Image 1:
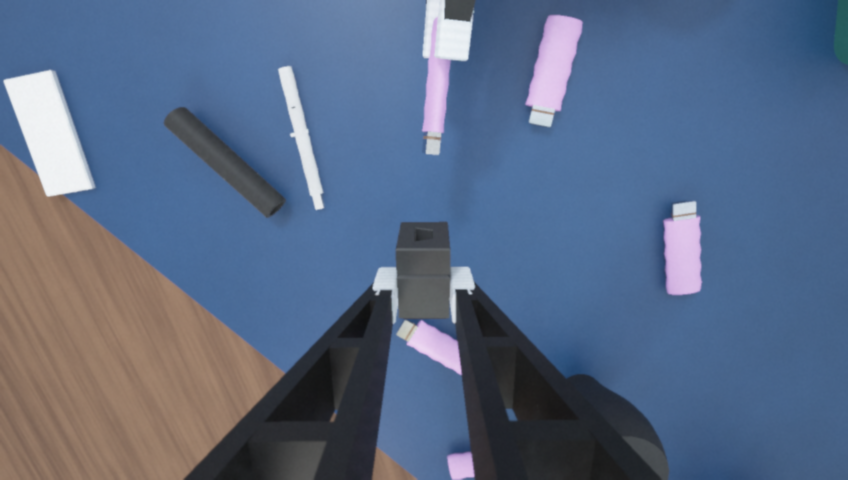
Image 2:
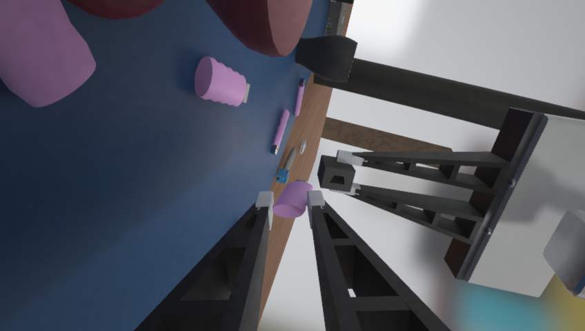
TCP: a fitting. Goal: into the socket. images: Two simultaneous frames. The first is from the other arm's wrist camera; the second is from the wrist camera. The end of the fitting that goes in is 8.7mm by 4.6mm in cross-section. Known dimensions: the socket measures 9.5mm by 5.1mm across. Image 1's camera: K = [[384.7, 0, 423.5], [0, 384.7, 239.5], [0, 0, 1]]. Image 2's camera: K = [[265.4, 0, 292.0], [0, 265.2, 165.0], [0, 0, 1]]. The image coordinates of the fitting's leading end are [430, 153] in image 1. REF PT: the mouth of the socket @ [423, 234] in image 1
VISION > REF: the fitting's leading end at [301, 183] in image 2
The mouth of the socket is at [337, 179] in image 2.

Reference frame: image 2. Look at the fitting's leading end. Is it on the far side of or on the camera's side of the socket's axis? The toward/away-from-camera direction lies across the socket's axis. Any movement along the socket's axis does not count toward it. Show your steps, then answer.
Image 2: tip at [301, 183], socket at [337, 179]
Image 1: tip at [430, 153], socket at [423, 234]
Let g be the gap along the axis, d the offset away from image 2's camera, and s the offset to the right in image 2
s ≈ -21.2 mm
In image 2 it looks -5.3 mm out along the axis: 0.44 g + 0.89 d + 0.13 s = -5.3
In image 1 it looks 26.4 mm out along the axis: 0.91 g - 0.16 d - 0.38 s = 26.4
Solving: g = 18.1 mm, d = -11.8 mm
So: camera's side
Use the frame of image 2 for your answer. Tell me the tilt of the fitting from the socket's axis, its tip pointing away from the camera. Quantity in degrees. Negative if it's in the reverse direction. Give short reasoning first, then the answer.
Tip at [301, 183]
30 mm back along its center line: [291, 202]
If it were straight, that would be at [303, 211]
The difference has a component of 10.3 px towards the camera
At about 1.96 px/mm, that's 10.3 / 1.96 = 5.3 mm
Its rear end leans asin(5.3 / 30) = 10° that way, so its tip points away from the camera
So: 10
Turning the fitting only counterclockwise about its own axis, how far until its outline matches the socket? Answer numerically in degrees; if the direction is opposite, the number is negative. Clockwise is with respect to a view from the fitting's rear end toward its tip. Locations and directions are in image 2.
-9
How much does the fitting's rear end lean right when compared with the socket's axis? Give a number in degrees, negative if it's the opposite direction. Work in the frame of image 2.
-8
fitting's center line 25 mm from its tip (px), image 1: [438, 72]
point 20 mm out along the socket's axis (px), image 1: [422, 166]
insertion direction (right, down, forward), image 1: [0.01, 0.90, 0.43]
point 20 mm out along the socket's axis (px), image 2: [343, 194]
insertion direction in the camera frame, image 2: [0.00, -0.36, 0.93]
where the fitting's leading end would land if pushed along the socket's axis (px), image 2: [300, 170]
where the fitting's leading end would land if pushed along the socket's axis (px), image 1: [431, 205]
